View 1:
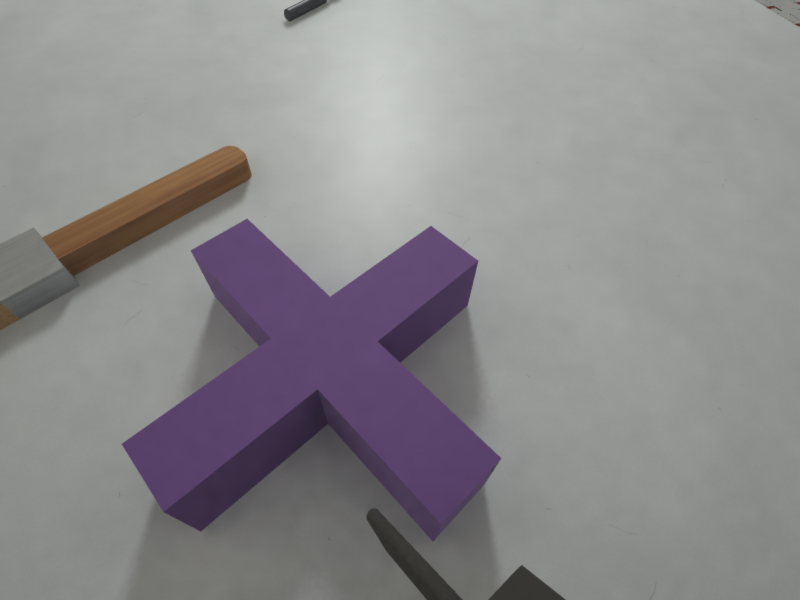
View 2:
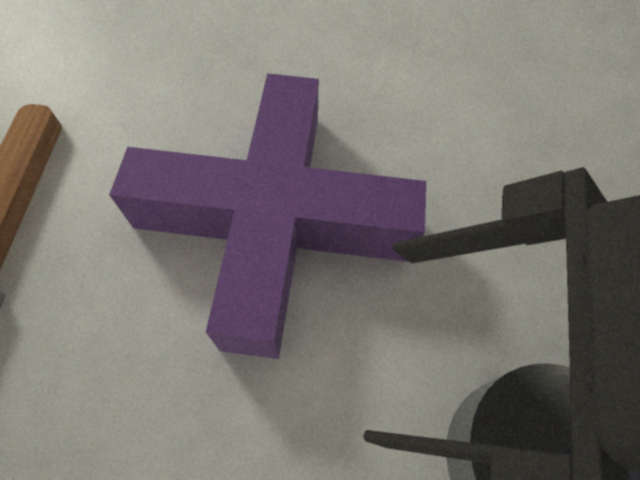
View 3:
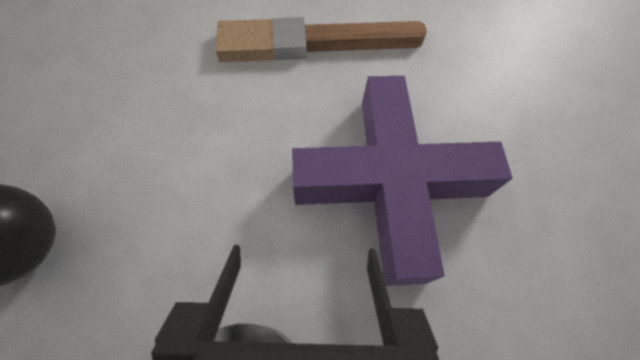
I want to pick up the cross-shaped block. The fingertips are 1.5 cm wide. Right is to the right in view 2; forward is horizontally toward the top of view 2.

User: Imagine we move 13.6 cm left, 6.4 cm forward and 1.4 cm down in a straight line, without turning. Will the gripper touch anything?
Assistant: Yes.
